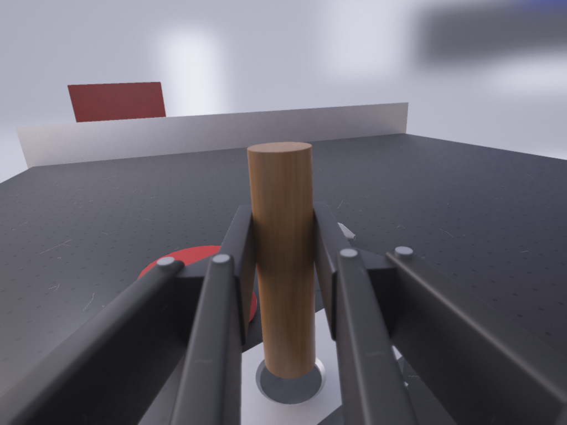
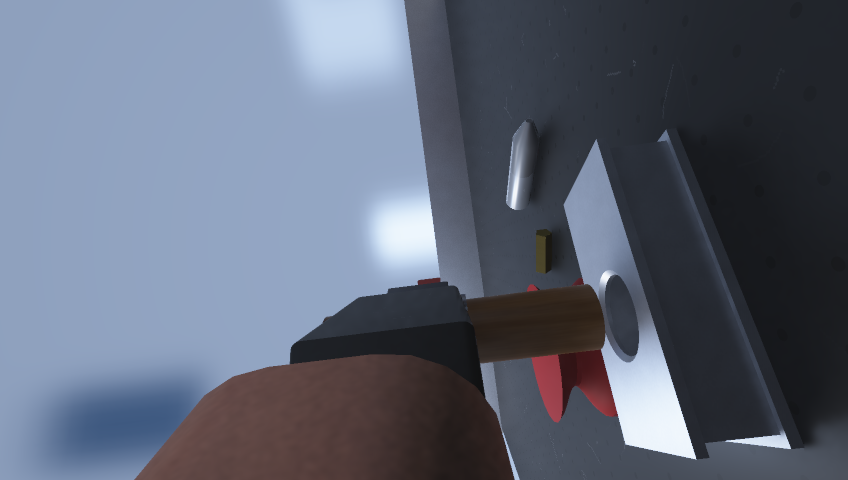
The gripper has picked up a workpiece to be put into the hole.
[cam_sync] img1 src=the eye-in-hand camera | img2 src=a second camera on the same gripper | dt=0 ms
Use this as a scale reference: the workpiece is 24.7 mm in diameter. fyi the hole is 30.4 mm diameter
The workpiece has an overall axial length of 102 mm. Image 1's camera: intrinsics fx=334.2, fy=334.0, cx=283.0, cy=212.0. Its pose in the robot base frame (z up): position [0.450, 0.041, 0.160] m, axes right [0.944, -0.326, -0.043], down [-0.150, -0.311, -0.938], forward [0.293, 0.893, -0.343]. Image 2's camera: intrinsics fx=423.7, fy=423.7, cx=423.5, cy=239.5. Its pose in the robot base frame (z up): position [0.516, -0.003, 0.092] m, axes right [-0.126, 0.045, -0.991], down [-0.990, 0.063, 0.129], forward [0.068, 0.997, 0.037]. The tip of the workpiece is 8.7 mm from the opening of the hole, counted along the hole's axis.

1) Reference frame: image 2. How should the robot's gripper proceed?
It's lined up and straight, so push it straight in.
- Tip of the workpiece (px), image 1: (290, 358)
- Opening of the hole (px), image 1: (290, 374)
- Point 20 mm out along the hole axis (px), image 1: (289, 341)
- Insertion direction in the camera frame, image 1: [0.04, 0.94, 0.34]
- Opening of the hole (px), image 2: (616, 315)
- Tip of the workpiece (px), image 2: (592, 316)
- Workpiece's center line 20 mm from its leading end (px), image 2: (539, 322)
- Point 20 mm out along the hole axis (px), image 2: (563, 321)
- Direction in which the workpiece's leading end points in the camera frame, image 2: [0.99, -0.13, -0.05]
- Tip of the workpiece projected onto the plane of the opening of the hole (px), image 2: (615, 313)
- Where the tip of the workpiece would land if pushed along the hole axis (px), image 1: (290, 372)
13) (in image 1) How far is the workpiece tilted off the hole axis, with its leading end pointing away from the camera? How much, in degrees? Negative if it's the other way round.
0
